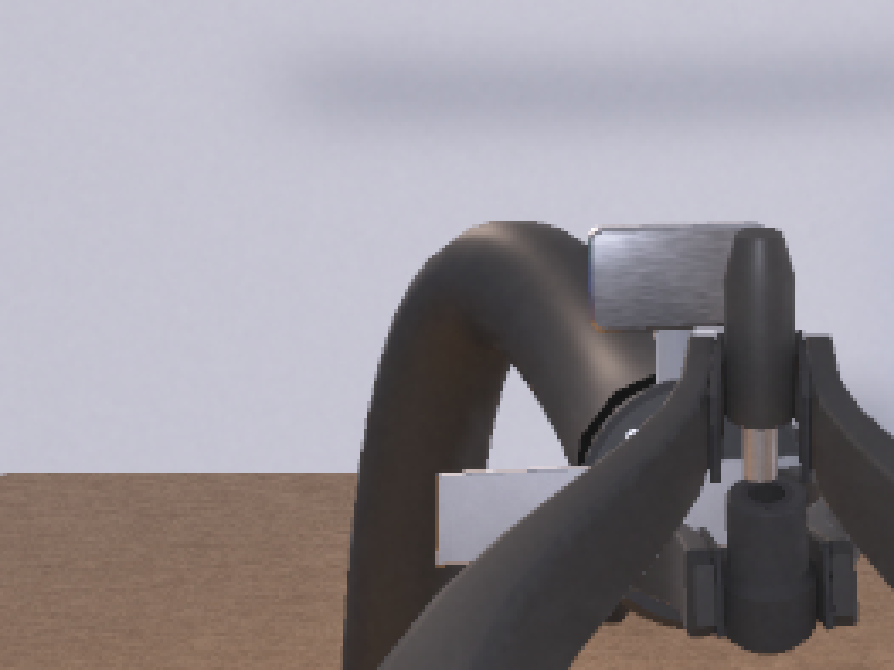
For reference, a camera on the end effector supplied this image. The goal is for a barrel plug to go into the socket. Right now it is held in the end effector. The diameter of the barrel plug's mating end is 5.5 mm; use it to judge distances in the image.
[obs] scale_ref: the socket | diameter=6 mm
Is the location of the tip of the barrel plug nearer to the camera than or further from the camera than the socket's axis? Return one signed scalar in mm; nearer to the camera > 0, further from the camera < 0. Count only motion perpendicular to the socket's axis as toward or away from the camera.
-1

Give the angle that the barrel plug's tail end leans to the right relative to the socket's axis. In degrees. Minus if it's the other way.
0

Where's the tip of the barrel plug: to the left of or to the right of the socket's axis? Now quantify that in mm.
left, 1 mm

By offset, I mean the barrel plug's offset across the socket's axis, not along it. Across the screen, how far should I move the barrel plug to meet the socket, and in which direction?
1 mm to the right

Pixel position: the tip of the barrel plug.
(760, 478)

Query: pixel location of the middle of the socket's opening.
(767, 493)

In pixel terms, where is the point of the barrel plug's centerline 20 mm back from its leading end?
(759, 359)

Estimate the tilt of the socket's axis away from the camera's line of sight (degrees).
61°

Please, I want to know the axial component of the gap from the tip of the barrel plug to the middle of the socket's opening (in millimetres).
2 mm

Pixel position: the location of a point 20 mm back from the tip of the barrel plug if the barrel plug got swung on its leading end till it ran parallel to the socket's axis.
(759, 359)

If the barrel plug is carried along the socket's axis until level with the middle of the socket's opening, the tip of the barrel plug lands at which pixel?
(760, 490)
